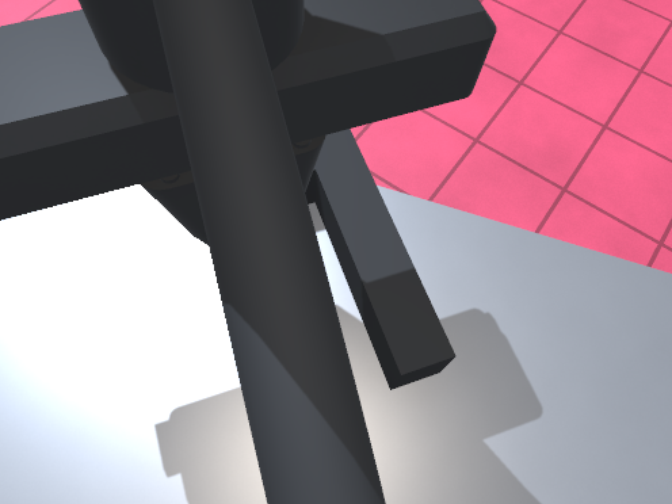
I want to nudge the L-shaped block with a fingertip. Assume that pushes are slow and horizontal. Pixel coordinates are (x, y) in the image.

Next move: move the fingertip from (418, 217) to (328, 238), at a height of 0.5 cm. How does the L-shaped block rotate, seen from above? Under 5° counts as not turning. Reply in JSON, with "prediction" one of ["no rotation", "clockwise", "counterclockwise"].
{"prediction": "no rotation"}
